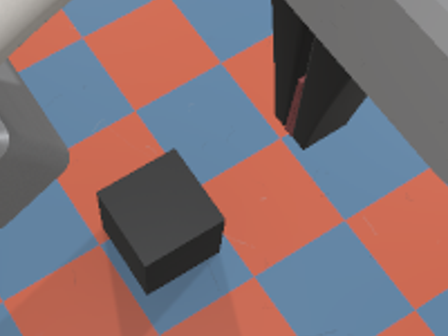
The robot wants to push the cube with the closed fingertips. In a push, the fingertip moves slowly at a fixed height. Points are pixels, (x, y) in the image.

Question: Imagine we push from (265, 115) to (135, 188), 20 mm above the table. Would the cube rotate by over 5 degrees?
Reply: Yes
